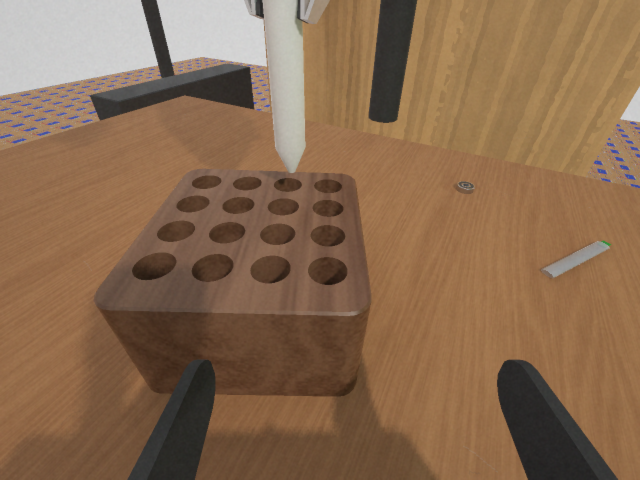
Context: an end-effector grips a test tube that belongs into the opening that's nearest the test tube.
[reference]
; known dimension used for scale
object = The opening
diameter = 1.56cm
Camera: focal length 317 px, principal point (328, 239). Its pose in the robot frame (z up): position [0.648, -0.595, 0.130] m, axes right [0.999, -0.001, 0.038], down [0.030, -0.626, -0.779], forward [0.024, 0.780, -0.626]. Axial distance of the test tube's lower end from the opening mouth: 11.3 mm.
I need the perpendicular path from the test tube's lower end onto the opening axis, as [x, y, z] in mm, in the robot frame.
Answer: [-3.0, 6.0, 0.0]
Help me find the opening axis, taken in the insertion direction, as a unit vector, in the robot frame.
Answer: [0.00, 0.00, -1.00]
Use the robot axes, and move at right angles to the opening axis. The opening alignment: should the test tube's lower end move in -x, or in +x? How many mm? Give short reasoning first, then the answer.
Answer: Move right ≈ -2.3 mm, along [0.99, 0.12, 0.00]
Move away from the camera ≈ 6.3 mm, along [-0.12, 0.99, 0.00]
x: -2.3 × 0.99 + 6.3 × -0.12 = -3.0 mm
Answer: 3.0 mm -x
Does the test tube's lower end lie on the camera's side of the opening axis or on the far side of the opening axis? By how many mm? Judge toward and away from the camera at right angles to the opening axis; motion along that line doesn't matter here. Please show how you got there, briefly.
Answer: Tip at (291, 171), opening at (287, 184)
Gap along the axis ≈ 11.3 mm
Pushed straight in, it lands at (292, 190)
Its miss has a component of 5.8 px towards the camera
Scale that way ≈ 0.91 px/mm
Offset = 5.8 / 0.91 = 6.4 mm
Answer: 6.4 mm to the camera's side
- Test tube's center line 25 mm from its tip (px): (289, 123)
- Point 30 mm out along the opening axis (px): (285, 131)
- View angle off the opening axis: 61°
